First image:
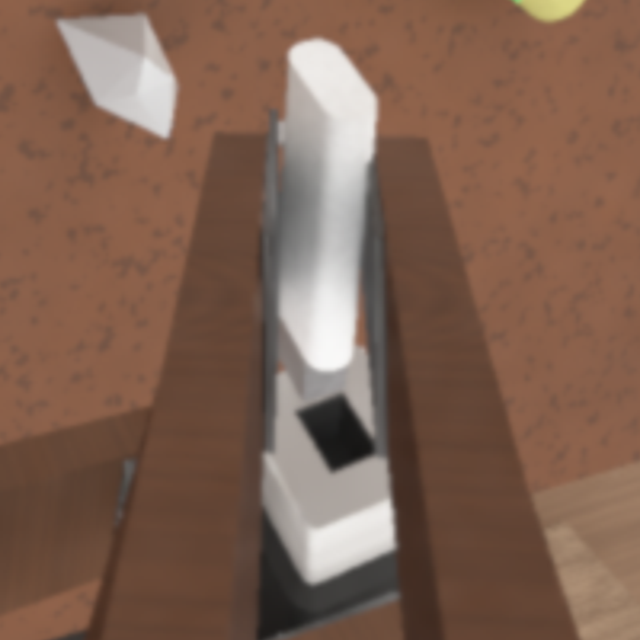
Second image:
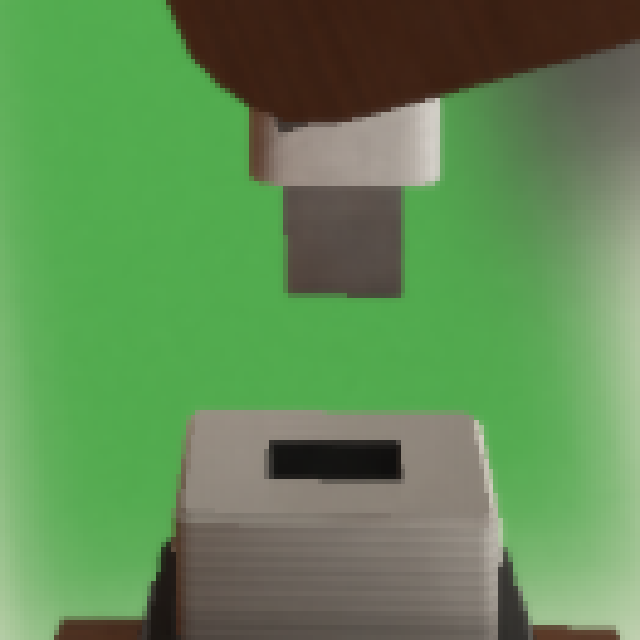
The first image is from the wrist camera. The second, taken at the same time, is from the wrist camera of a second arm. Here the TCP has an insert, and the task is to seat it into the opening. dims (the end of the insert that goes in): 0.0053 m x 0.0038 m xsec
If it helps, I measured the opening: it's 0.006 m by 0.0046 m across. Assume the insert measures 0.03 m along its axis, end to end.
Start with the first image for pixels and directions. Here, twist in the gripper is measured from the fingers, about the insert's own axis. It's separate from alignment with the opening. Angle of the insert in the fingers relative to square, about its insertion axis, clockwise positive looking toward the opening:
-26.4°
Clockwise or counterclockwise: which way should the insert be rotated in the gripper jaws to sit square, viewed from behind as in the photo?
Clockwise
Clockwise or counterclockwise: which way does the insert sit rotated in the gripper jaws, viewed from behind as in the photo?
Counterclockwise
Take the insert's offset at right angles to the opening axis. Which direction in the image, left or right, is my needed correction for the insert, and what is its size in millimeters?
Right, 3 mm
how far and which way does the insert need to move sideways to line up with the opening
3 mm right
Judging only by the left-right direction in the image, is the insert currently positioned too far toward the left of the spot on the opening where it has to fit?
Yes
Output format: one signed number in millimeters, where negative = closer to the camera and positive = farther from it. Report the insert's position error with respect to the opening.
-3
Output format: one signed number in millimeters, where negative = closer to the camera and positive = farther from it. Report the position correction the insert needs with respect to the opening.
3
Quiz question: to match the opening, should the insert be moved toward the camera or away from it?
Away from it
